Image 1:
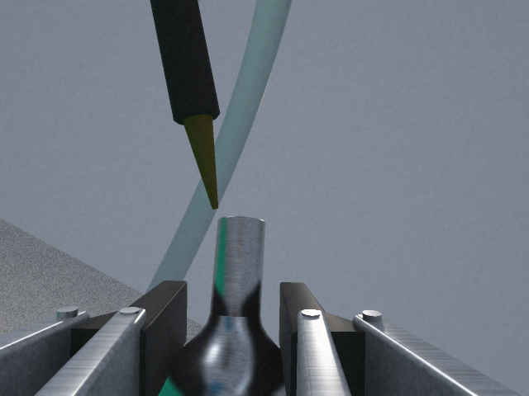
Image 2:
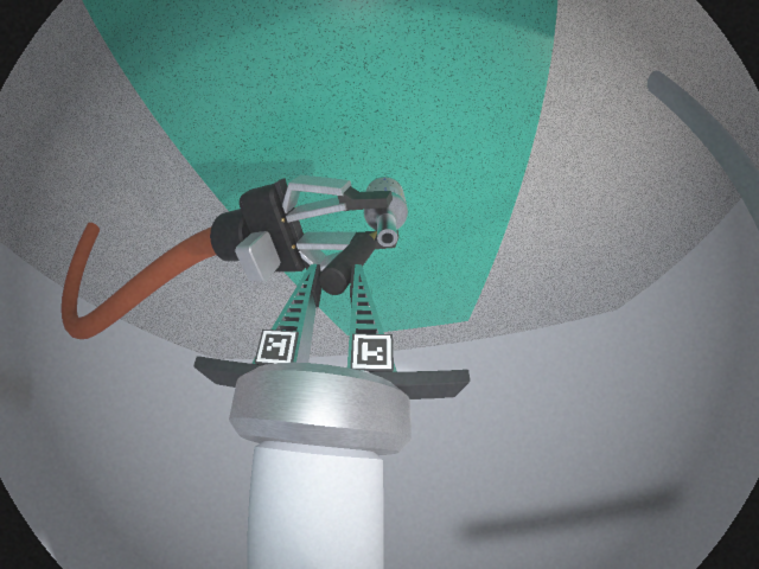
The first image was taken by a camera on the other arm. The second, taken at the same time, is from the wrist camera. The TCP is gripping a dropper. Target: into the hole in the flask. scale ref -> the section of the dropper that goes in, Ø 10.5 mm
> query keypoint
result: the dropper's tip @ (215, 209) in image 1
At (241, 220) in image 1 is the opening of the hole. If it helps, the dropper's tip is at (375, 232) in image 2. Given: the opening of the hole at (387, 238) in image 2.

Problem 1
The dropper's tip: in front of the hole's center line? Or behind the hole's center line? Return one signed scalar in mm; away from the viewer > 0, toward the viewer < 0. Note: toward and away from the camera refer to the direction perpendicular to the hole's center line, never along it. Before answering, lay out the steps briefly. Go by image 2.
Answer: Image 2: tip at (375, 232), hole at (387, 238)
Image 1: tip at (215, 209), hole at (241, 220)
Let g be the gap along the axis, d the offset away from image 2's camera, and s the offset to the right in image 2
s ≈ -9.7 mm
In image 2 it looks -5.9 mm out along the axis: 0.5 g + 0.86 d + 0.04 s = -5.9
In image 1 it looks 3.4 mm out along the axis: 0.99 g + 0.03 d - 0.16 s = 3.4
Solving: g = 2.1 mm, d = -7.6 mm
Final answer: -7.6
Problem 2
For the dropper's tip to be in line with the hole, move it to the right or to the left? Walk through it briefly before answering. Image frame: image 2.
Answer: Tip at (375, 232), hole at (387, 238)
Gap along the axis ≈ 2.1 mm
Pushed straight in, it lands at (375, 231)
Its miss has a component of 11.3 px to the left
Scale that way ≈ 1.17 px/mm
Offset = 11.3 / 1.17 = 9.7 mm
Final answer: Right
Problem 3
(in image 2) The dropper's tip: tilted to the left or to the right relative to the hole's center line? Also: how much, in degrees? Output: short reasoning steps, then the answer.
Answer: Tip at (375, 232)
50 mm back along its center line: (358, 252)
If it were straight, that would be at (375, 267)
The difference has a component of 16.9 px to the left
At about 1.46 px/mm, that's 16.9 / 1.46 = 11.6 mm
Its tail end leans asin(11.6 / 50) = 13° that way, so its tip points to the right
Final answer: 13 deg right
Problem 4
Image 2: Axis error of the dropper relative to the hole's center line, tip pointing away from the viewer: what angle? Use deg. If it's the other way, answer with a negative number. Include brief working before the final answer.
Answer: Tip at (375, 232)
50 mm back along its center line: (358, 252)
If it were straight, that would be at (375, 267)
The difference has a component of 13.3 px toward the viewer
At about 1.21 px/mm, that's 13.3 / 1.21 = 11.0 mm
Its tail end leans asin(11.0 / 50) = 13° that way, so its tip points away from the viewer
Final answer: 13
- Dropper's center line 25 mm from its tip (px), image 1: (201, 138)
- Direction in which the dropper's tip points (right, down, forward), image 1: [0.20, 0.98, -0.03]
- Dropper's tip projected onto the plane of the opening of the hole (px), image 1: (214, 214)
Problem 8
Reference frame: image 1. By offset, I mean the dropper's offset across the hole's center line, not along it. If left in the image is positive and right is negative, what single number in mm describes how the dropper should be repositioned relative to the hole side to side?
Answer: -9.7 mm
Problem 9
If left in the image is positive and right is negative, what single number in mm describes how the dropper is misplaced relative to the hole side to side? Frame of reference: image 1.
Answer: +9.7 mm
